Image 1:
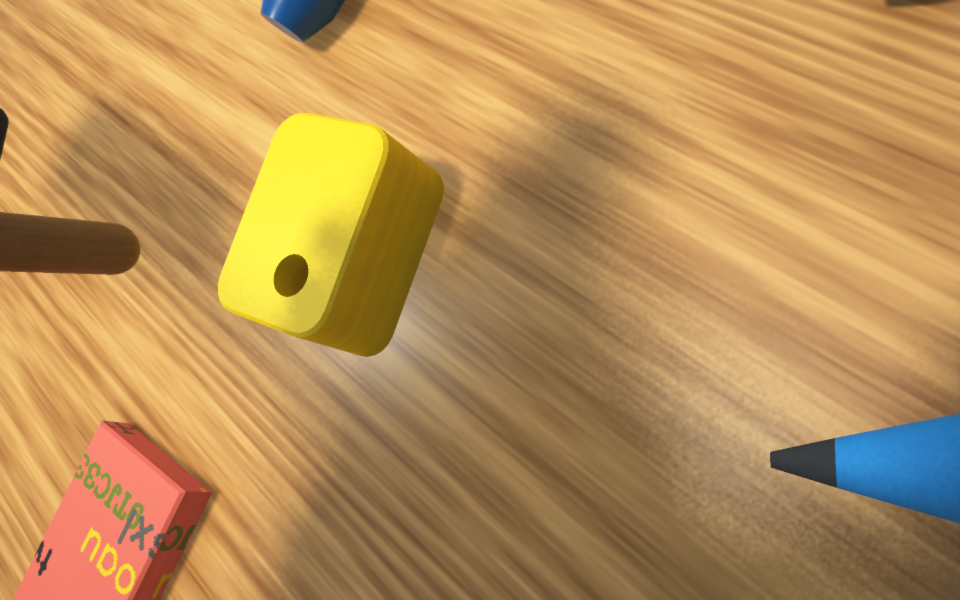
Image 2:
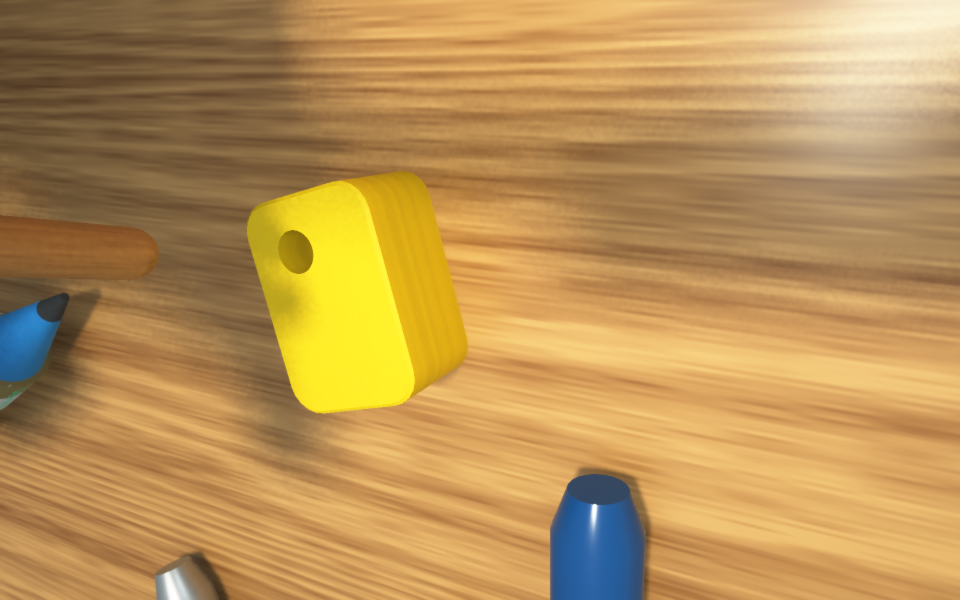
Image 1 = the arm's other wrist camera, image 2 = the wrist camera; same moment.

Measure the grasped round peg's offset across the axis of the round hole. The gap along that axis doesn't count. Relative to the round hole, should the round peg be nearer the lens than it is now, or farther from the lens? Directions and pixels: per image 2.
Farther

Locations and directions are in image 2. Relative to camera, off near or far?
Near

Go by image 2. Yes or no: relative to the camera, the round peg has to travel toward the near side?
No

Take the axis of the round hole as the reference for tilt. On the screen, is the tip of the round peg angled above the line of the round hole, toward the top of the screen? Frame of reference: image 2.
No

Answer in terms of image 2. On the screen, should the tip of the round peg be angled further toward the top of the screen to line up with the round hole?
Yes

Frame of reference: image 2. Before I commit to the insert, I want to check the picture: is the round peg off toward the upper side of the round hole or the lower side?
It's off toward the upper side in the picture.
